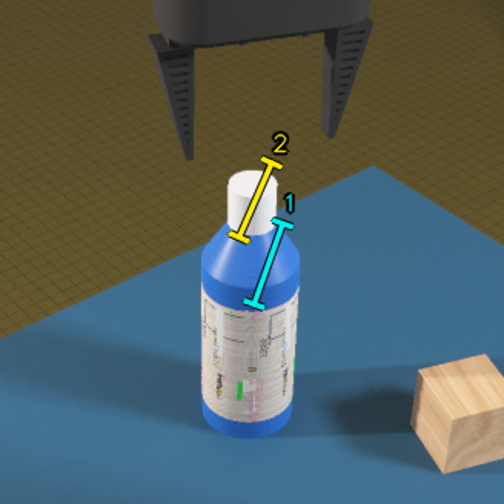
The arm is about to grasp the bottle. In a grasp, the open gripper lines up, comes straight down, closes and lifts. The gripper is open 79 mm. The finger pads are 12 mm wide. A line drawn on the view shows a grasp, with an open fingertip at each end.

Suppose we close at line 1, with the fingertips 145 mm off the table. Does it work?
No
